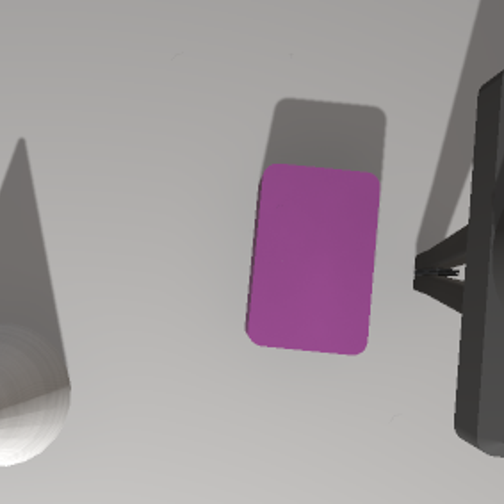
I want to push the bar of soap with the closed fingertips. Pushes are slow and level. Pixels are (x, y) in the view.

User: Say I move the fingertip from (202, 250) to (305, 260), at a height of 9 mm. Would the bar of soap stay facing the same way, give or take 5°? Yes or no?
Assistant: Yes

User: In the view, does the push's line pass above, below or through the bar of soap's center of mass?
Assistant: Through it
